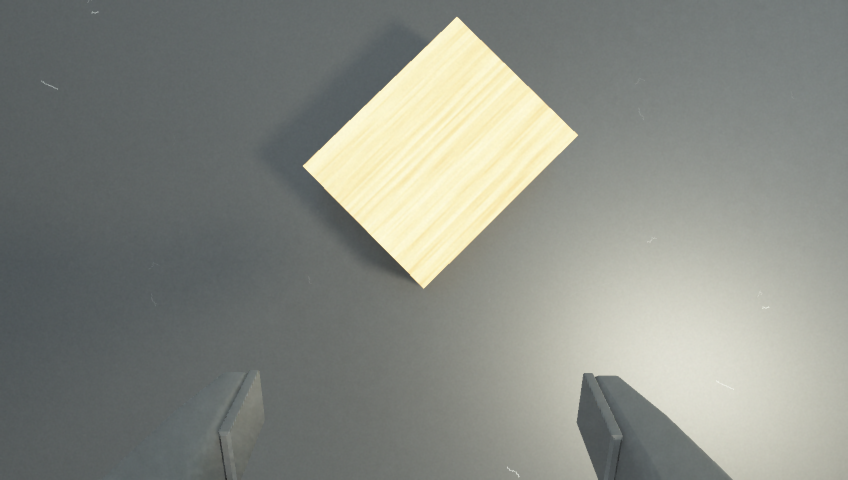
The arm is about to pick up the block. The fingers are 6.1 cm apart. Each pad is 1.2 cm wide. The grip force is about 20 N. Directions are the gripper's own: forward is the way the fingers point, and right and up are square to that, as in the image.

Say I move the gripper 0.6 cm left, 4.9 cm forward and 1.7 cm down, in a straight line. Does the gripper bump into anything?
No

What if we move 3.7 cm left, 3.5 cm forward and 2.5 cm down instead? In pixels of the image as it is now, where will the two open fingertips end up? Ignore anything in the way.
(167, 389) and (395, 392)

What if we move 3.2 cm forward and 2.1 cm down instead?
(304, 382) and (538, 384)

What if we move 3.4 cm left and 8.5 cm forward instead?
(231, 234) and (413, 236)
